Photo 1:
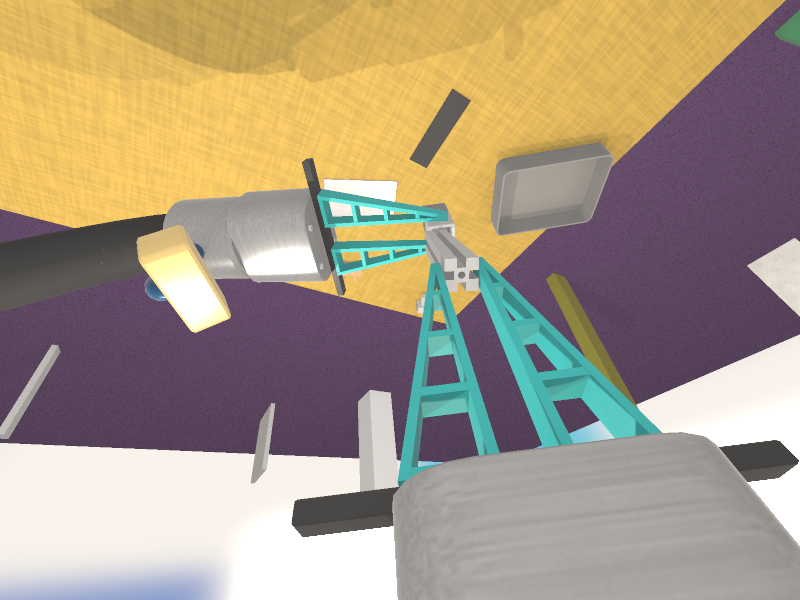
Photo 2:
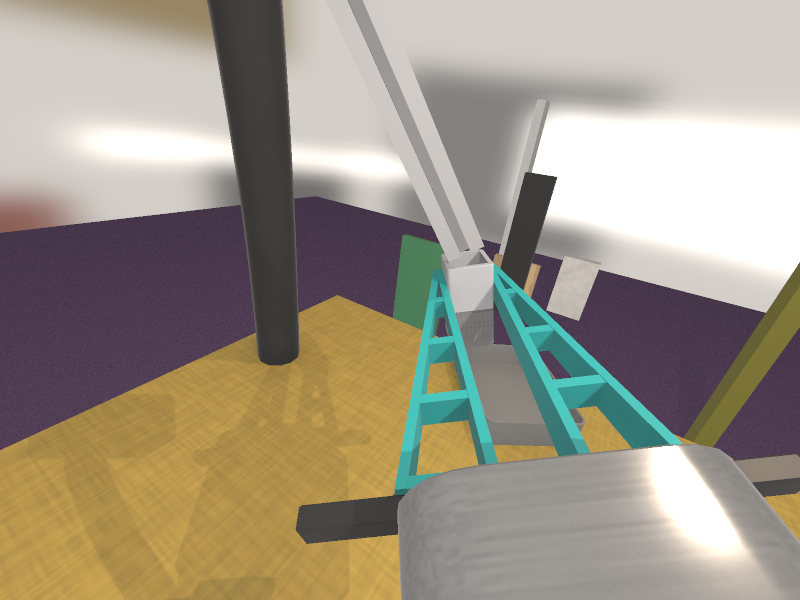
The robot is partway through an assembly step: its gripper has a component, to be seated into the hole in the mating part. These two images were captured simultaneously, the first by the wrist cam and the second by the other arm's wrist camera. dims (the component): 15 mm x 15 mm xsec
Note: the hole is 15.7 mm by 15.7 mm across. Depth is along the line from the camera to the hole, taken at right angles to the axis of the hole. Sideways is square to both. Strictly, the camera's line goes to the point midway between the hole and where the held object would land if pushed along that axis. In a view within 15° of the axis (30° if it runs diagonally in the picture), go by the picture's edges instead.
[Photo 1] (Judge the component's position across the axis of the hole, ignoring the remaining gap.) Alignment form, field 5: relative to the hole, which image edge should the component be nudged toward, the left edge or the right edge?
Right edge
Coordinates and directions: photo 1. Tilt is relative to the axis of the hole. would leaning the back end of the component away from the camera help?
yes
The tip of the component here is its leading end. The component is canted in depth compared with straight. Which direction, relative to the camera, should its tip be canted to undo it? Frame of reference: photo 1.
Toward the camera
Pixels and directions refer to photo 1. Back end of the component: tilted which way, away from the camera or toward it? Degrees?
Toward the camera, 19.8°
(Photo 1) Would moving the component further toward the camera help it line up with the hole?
No
